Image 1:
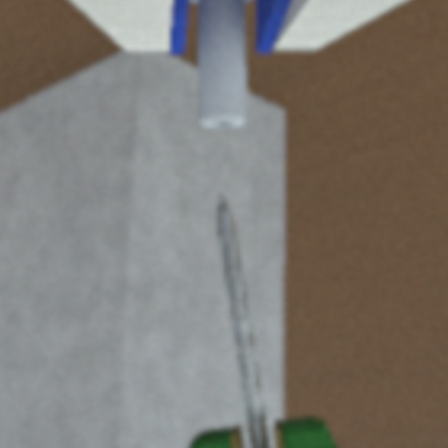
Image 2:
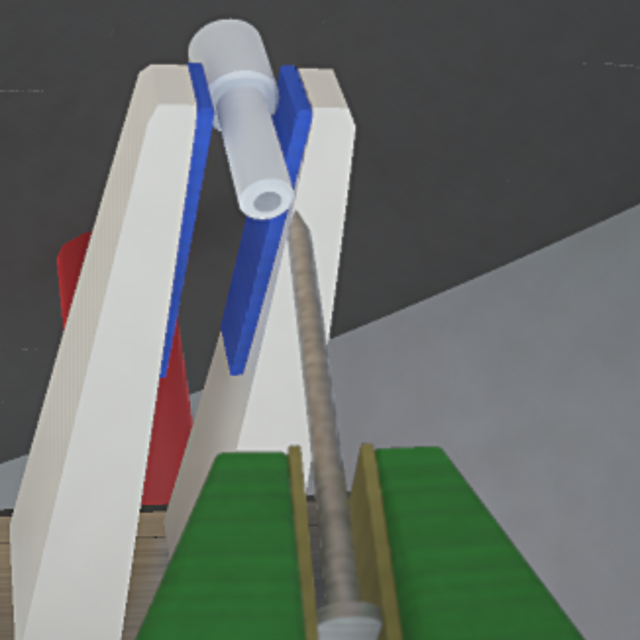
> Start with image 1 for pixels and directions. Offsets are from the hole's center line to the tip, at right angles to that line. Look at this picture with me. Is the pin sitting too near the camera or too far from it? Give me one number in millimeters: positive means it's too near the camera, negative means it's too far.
-5.5 mm
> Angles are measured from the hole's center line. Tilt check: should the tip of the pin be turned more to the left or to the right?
right
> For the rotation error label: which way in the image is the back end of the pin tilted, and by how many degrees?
Right, 8°
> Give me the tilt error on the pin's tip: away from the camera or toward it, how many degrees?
Toward the camera, 5°
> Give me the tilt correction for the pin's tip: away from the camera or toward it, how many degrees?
Away from the camera, 5°
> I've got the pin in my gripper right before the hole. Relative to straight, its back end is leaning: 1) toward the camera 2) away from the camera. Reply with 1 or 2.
2
